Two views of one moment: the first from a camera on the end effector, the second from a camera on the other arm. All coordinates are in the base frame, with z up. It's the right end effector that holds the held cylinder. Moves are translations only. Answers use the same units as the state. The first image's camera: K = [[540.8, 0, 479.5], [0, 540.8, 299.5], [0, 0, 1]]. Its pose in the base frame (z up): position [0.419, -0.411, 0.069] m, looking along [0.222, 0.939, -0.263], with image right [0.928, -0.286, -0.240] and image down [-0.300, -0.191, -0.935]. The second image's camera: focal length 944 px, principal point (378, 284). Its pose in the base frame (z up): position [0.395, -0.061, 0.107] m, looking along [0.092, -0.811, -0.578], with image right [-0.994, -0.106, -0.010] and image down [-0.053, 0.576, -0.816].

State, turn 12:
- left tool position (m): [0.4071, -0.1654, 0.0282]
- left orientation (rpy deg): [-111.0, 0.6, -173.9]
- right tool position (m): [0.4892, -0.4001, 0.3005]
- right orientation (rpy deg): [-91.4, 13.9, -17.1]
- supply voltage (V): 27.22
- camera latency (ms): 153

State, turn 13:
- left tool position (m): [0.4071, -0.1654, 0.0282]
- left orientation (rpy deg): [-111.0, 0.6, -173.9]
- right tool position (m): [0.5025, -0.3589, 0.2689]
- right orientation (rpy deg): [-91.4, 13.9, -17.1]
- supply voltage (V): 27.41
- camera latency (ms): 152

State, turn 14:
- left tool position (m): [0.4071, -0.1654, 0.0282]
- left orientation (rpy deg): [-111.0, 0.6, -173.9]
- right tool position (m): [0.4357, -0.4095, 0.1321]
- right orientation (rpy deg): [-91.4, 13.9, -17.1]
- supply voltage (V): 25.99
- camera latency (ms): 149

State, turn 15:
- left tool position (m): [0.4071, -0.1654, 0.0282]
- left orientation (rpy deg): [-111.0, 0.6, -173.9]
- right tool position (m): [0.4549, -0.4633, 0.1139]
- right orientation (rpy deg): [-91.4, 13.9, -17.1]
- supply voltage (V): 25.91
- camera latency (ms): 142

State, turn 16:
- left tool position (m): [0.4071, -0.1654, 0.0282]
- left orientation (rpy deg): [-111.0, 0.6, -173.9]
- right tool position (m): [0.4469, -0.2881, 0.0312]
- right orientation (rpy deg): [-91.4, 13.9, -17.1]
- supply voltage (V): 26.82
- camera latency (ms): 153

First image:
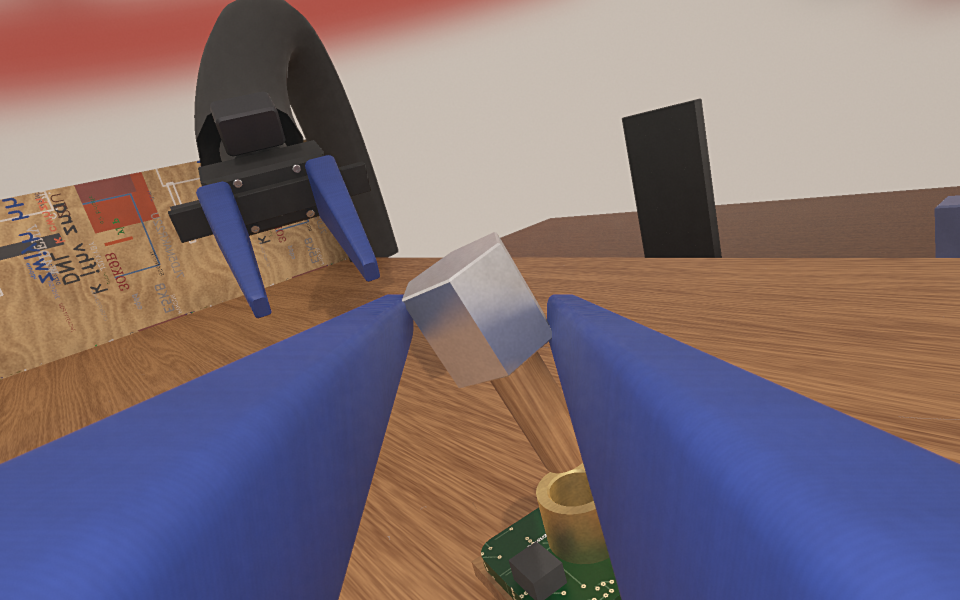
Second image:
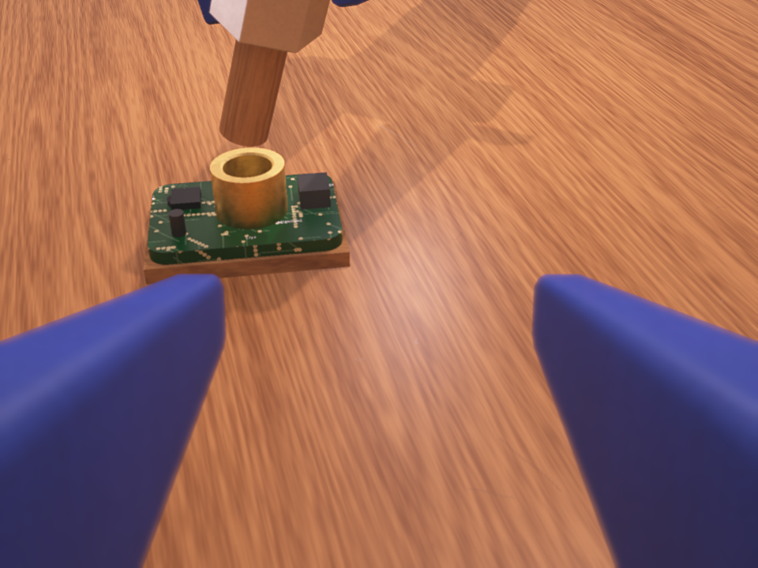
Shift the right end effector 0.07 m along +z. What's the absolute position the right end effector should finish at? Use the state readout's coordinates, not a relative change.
[0.4469, -0.2881, 0.1012]
